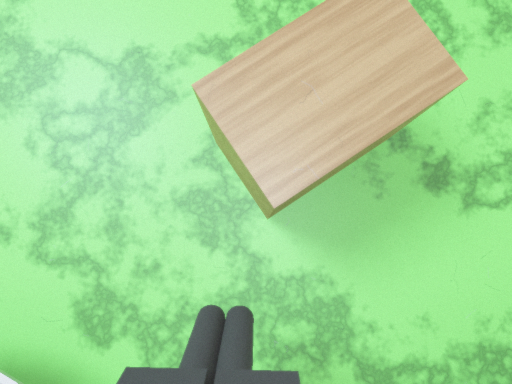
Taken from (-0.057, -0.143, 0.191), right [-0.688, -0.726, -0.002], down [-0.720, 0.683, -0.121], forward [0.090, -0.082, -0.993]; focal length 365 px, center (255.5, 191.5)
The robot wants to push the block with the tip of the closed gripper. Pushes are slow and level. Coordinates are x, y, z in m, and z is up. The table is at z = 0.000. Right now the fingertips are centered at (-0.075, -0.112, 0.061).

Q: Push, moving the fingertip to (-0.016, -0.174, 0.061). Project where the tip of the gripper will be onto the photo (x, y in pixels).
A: (240, 96)

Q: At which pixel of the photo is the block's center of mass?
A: (312, 118)

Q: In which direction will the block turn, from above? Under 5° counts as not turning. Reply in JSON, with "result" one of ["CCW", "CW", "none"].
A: {"result": "CW"}

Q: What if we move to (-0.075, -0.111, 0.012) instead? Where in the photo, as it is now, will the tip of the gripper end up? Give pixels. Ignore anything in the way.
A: (233, 308)

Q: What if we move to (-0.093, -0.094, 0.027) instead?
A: (230, 375)
